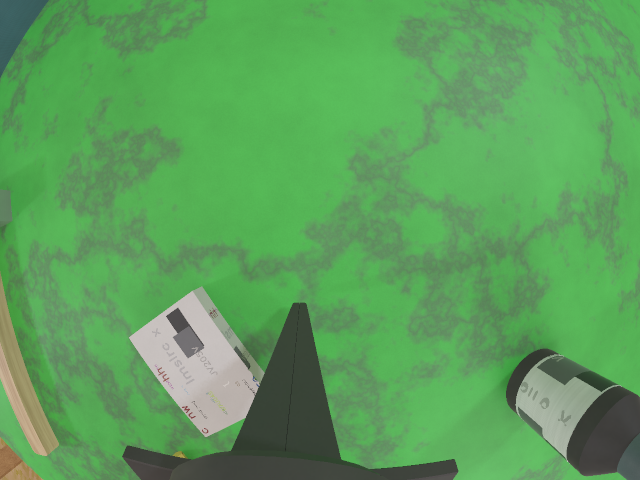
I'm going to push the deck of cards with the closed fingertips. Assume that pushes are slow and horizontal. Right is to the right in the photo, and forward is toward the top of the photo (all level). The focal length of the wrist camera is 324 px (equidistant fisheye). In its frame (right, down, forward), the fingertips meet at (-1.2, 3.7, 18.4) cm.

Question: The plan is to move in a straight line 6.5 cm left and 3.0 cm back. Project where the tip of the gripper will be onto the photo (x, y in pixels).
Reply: (196, 347)

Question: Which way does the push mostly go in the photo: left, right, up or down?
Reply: left

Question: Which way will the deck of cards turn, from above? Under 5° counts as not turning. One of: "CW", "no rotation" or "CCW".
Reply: CCW

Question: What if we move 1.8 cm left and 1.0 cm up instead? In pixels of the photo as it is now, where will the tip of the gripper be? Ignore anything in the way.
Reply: (265, 308)
